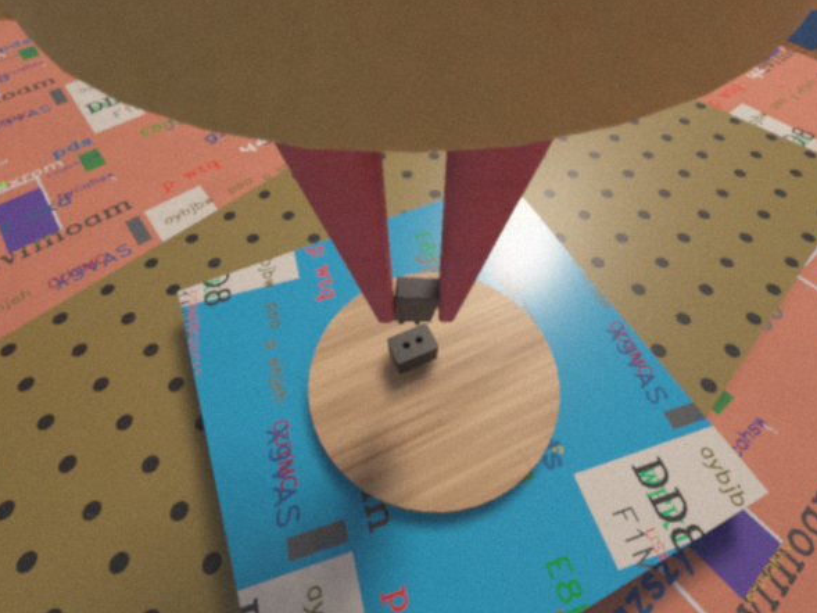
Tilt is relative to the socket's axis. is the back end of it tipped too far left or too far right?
right
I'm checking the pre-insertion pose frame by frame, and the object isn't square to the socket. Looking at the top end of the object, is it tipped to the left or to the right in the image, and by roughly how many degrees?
To the right, about 6°
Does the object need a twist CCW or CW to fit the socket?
It needs a 24° twist CCW.
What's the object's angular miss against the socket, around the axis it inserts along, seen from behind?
24 degrees clockwise
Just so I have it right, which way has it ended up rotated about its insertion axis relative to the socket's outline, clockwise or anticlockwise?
Clockwise
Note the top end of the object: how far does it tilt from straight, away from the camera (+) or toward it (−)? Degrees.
-10°
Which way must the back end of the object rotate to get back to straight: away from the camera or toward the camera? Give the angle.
Away from the camera, 10°
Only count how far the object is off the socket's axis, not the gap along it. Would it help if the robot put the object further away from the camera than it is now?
Yes
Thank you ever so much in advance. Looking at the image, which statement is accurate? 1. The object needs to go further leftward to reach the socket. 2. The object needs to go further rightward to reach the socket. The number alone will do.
2
